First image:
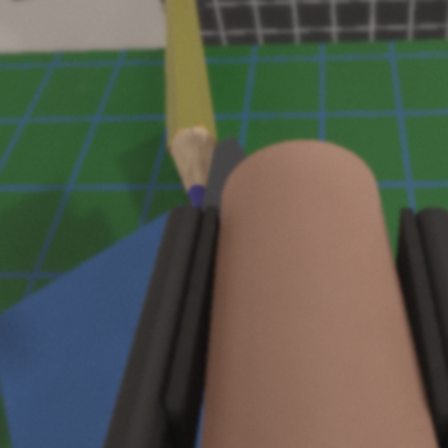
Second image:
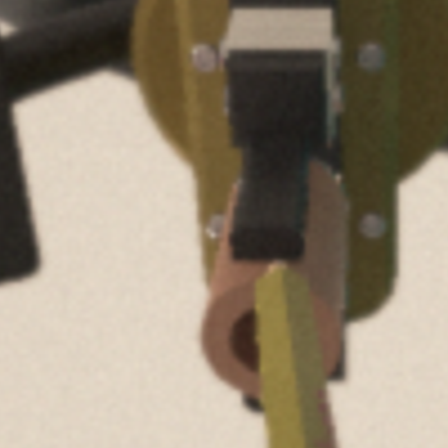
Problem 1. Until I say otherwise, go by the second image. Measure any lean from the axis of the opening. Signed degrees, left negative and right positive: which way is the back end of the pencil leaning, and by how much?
+5°
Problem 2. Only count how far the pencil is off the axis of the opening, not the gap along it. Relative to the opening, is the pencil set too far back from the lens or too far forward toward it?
Too far forward toward the lens, 13.6 mm.
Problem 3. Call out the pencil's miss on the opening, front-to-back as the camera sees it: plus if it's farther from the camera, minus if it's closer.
-13.6 mm
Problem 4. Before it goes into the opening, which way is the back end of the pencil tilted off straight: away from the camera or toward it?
The back end is tilted 11° toward the camera.
